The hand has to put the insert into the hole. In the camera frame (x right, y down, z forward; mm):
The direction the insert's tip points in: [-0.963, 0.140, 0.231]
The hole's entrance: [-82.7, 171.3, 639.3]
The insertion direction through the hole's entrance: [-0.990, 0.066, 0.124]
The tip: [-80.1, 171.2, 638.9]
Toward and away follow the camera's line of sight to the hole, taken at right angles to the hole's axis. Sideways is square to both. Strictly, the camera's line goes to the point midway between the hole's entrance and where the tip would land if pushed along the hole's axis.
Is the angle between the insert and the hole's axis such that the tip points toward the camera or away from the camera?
Away

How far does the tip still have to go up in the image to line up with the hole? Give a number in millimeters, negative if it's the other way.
0.1

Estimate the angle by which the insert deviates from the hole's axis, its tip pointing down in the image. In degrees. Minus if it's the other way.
3
